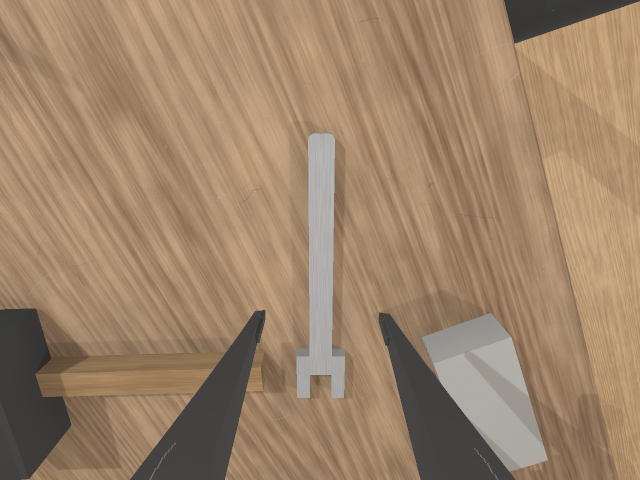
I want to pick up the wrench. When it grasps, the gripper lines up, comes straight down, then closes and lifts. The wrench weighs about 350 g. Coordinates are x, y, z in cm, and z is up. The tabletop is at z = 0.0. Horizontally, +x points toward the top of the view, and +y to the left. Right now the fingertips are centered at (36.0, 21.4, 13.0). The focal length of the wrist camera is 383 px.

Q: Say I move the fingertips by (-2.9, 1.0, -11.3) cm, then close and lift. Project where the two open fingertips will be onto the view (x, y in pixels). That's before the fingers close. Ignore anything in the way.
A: (275, 271) and (340, 272)

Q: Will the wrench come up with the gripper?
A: No.

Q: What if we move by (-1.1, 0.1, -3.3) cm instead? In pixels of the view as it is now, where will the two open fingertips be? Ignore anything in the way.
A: (273, 300) and (365, 302)

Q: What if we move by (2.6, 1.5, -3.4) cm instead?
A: (241, 230) and (339, 232)

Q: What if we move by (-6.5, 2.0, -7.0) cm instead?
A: (253, 348) and (326, 349)

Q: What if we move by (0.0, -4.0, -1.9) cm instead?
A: (357, 293) and (458, 295)

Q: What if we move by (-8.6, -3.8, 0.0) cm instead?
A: (352, 469) and (448, 471)

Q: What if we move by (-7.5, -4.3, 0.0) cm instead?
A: (362, 452) and (460, 454)

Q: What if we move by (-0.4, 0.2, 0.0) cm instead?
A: (261, 322) and (373, 324)

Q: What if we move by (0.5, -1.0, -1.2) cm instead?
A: (291, 290) and (398, 292)
